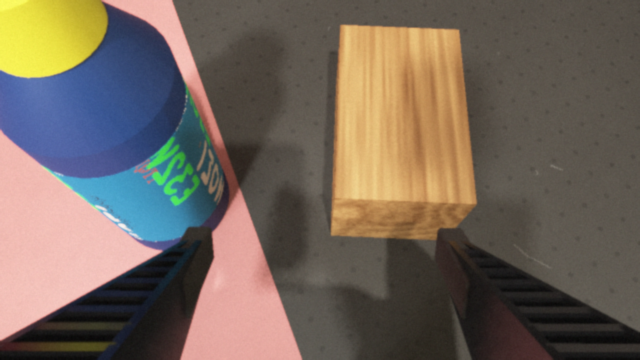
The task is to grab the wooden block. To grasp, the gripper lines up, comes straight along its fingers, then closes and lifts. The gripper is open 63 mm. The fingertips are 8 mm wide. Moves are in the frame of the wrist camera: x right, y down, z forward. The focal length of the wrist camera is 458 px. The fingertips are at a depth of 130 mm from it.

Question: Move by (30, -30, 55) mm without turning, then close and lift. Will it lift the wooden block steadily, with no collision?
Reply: Yes

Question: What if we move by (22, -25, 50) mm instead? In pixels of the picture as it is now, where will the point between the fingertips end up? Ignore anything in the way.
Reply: (379, 162)

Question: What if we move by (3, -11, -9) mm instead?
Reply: (338, 208)

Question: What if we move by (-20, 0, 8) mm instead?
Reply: (259, 239)

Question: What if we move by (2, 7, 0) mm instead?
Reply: (332, 268)

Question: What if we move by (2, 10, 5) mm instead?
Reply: (329, 276)
